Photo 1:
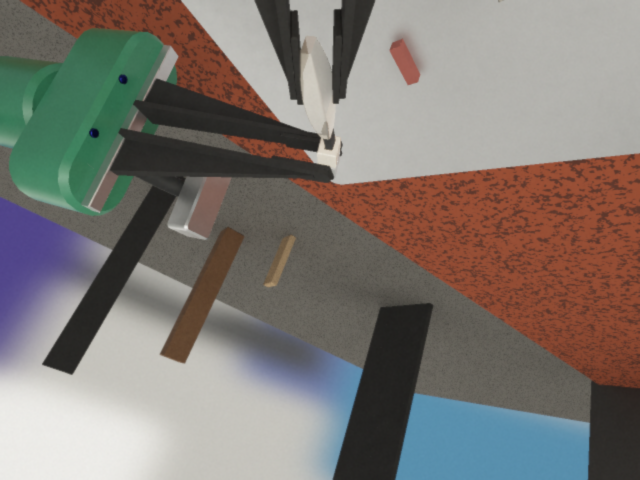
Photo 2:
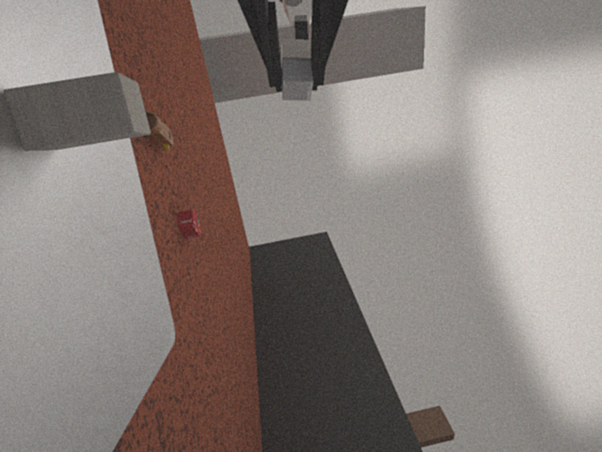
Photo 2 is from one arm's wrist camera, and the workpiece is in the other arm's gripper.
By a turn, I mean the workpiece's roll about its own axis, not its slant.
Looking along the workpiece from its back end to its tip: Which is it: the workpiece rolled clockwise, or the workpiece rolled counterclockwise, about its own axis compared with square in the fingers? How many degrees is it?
16.9° clockwise
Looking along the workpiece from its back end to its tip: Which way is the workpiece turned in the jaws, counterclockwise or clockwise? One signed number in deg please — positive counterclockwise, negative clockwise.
-16.9
